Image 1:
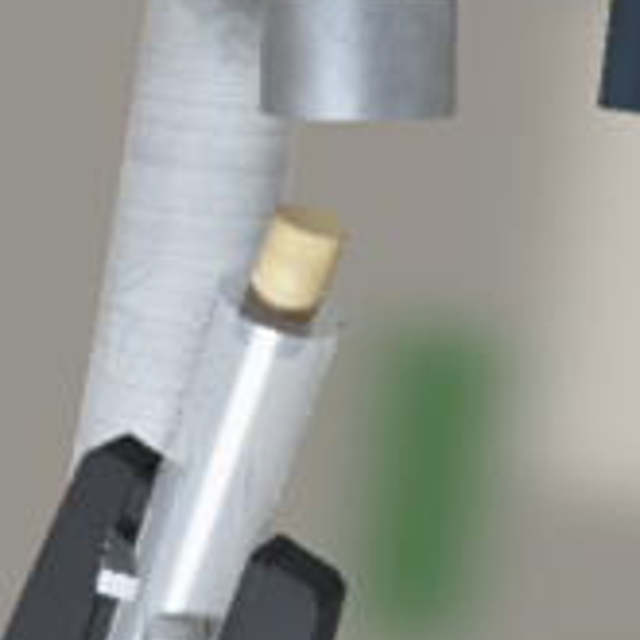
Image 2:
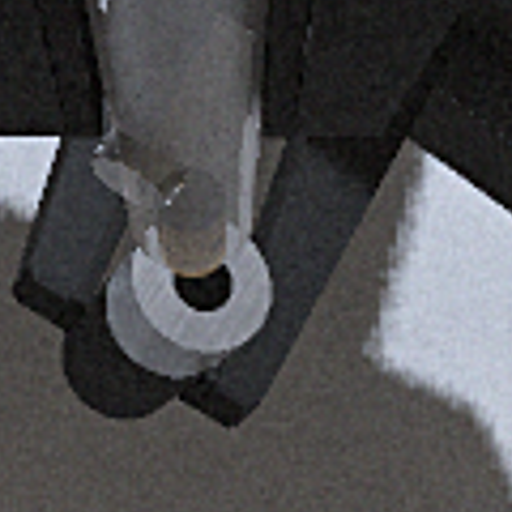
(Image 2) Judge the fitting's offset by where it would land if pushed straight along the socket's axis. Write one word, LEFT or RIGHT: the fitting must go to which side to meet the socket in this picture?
RIGHT

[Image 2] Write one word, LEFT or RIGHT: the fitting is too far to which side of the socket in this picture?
LEFT

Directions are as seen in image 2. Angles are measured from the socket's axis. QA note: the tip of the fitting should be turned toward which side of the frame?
Left

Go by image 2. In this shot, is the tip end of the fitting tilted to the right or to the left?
It's tilted to the right.
